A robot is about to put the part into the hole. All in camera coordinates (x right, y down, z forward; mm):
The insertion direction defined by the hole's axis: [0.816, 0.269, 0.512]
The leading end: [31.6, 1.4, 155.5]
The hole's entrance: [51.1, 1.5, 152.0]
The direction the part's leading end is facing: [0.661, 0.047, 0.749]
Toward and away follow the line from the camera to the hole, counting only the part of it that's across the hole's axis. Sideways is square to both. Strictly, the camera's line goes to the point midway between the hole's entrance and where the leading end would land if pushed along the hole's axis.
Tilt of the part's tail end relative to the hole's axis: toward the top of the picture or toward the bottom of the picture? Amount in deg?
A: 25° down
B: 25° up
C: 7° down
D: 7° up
C
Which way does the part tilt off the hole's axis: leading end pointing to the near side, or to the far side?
far side
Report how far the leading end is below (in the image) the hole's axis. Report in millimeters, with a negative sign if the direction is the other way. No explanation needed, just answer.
7.3
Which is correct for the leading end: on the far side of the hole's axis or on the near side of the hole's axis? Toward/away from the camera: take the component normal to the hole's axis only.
far side
